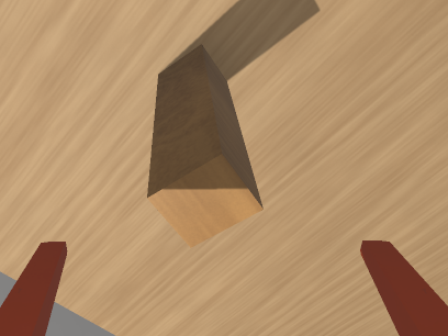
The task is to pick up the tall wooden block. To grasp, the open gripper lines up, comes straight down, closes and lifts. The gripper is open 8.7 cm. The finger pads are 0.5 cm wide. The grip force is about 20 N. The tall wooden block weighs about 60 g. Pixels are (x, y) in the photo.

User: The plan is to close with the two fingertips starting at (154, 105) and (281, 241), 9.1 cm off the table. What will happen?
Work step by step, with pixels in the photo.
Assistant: Way in: clear.
The fingers overlap it by 3.6 cm from their tips.
Width at the pads: 3.1 cm
Once gripped, the pads press on it head-on.
Weight: about 60 g
Center of mass: (197, 124), 0.1 cm horizontally from the middle of where it's gripped
The pads can hold that.
Answer: It's held firmly, and lifts cleanly.
